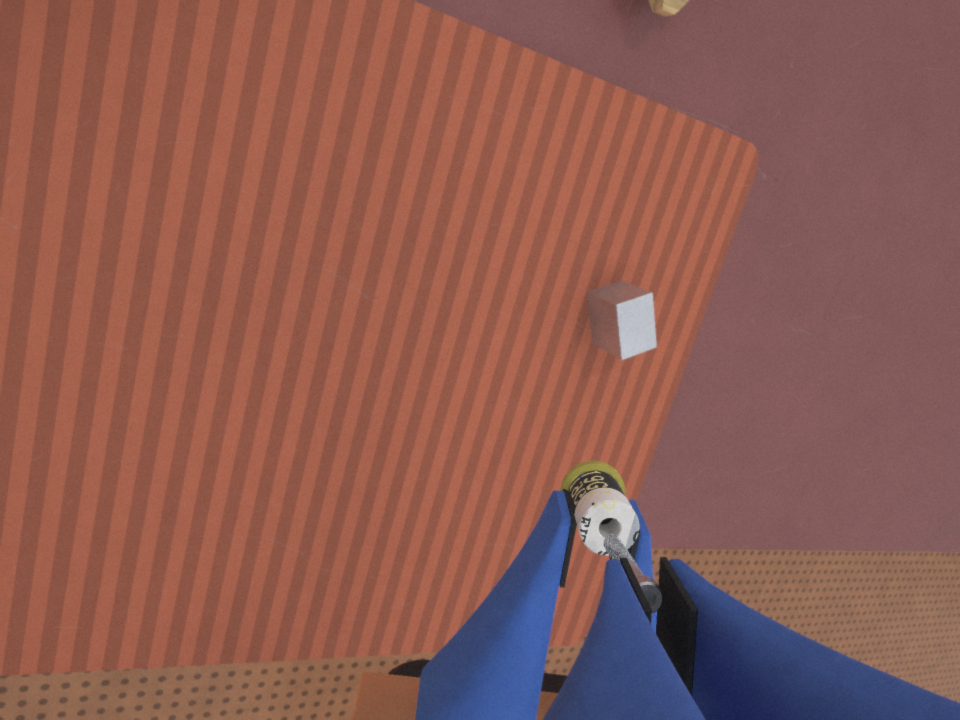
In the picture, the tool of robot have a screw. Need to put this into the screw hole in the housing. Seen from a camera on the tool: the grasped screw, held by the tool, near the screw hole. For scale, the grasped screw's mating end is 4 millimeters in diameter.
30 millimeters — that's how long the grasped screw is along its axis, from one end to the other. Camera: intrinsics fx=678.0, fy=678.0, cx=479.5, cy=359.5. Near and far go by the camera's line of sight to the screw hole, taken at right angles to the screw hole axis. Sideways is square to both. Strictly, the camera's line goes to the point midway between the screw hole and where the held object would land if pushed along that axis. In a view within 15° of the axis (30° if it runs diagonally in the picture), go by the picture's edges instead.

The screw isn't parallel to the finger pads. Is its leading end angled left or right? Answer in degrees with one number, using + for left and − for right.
0
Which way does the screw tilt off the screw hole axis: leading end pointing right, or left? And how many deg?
Left, 3°
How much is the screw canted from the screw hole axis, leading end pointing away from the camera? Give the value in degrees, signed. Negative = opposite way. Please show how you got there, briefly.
If it were straight, the screw would be seen about 28° from end-on
It's seen about 23° from end-on
Its tail end leans 28 - 23 = 5° towards the camera, so its leading end points away from the camera
Answer: 5
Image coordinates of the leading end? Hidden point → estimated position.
(611, 542)
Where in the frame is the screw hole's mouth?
(609, 528)
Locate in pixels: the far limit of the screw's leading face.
(615, 550)
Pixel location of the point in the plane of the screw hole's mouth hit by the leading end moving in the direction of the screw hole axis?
(607, 532)
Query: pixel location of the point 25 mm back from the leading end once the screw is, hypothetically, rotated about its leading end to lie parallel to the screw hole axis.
(639, 603)
